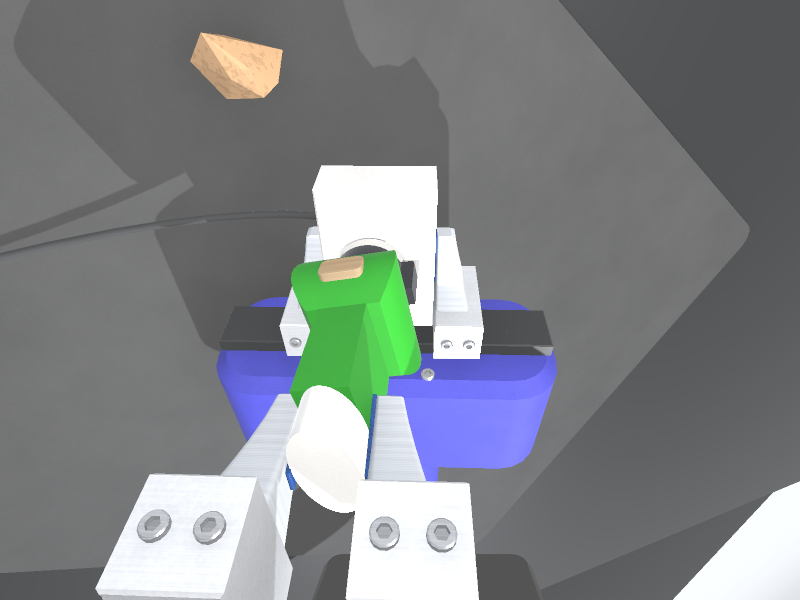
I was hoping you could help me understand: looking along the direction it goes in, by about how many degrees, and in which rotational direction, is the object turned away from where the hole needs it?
11.1° counterclockwise
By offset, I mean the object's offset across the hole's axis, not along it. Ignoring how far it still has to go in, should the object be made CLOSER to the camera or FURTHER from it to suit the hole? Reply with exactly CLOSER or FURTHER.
FURTHER
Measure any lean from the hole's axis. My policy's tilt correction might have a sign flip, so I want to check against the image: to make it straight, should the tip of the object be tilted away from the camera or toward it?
The tip should be tilted toward the camera.
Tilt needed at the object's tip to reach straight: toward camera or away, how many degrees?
Toward, 3.0°
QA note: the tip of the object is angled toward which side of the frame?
Right
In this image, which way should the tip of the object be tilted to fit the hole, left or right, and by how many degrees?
Left, 2.6 degrees
